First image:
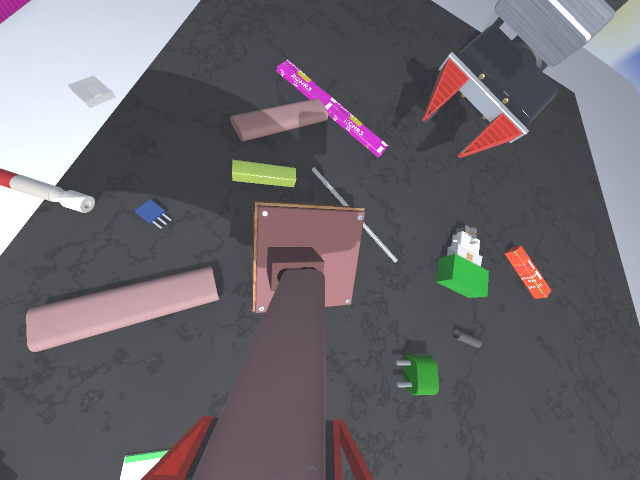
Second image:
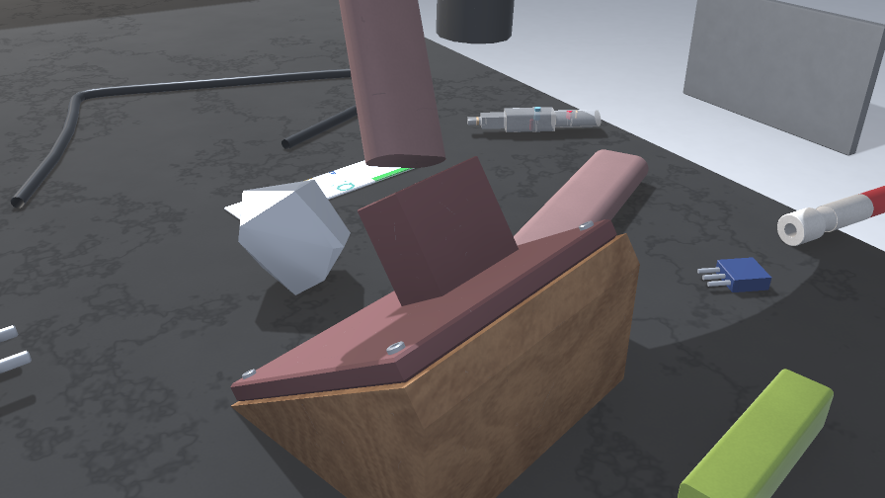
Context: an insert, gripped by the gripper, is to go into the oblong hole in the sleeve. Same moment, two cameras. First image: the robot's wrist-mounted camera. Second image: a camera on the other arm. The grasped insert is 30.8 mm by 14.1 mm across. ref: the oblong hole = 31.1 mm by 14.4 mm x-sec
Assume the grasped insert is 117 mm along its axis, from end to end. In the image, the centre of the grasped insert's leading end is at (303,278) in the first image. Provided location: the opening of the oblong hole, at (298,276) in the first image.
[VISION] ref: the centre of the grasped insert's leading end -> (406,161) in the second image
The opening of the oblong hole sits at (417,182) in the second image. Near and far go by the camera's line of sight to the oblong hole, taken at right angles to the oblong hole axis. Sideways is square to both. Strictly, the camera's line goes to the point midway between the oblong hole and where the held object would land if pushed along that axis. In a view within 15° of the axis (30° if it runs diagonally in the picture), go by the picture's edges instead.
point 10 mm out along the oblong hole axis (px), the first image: (301,282)
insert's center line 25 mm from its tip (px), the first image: (299,296)
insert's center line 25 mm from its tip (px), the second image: (394,88)
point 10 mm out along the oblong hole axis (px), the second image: (405,154)
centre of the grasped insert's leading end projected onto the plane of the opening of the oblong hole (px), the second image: (416,182)
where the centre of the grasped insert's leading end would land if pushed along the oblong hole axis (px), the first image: (300,274)
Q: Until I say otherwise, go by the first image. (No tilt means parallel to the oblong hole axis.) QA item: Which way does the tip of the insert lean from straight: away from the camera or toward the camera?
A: The tip leans 9.7° away from the camera.
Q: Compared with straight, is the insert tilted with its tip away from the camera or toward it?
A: It's tilted with its tip away from the camera.
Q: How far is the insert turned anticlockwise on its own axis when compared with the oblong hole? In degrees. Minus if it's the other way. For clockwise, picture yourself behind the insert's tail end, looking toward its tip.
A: 5.1
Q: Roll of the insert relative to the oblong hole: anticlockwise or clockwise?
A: anticlockwise
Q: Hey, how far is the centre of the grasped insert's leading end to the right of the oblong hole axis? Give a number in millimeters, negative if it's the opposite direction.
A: 2.3
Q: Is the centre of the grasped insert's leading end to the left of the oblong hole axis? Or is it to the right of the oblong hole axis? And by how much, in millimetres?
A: 2.3 mm right
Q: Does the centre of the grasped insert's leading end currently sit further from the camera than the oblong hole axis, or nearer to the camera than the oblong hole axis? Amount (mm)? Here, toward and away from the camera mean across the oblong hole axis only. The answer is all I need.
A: 0.4 mm nearer
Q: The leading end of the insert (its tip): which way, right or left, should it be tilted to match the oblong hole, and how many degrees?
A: Left, 16.2°
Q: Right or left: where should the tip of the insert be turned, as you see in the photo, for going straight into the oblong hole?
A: left
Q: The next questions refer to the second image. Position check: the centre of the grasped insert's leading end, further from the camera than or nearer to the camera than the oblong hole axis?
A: nearer
